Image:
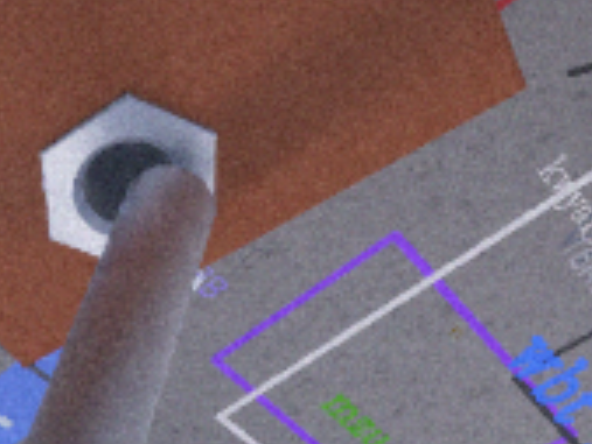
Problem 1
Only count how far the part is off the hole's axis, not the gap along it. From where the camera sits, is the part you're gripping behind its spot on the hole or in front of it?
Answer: Behind
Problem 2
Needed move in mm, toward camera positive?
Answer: 1.7 mm
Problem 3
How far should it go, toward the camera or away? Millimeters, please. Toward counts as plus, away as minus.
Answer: +1.7 mm
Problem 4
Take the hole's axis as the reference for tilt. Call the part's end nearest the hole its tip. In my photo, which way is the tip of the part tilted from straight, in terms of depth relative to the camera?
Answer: Away from the camera
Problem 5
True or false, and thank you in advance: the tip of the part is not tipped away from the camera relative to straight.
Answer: False
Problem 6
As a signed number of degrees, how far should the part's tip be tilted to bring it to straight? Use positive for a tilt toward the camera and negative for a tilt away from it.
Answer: +3.1°
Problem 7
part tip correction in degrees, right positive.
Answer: -15.0
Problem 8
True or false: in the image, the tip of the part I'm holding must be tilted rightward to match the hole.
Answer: False
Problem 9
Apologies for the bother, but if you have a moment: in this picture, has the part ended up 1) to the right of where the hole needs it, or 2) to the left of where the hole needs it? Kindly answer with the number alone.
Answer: 1
